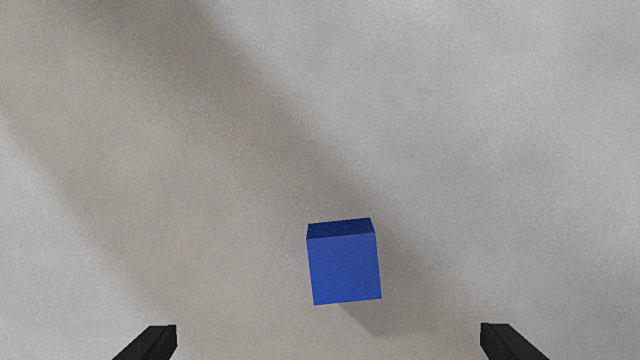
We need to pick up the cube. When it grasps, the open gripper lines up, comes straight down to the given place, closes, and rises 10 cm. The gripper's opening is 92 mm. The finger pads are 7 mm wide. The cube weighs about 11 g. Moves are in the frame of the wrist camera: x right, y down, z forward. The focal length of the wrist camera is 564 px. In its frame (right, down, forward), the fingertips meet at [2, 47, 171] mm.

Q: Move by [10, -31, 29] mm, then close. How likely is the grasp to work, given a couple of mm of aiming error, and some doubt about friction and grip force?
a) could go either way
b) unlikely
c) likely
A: a

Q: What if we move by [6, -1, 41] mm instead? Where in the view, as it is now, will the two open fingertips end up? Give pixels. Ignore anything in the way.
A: [219, 302] and [463, 300]
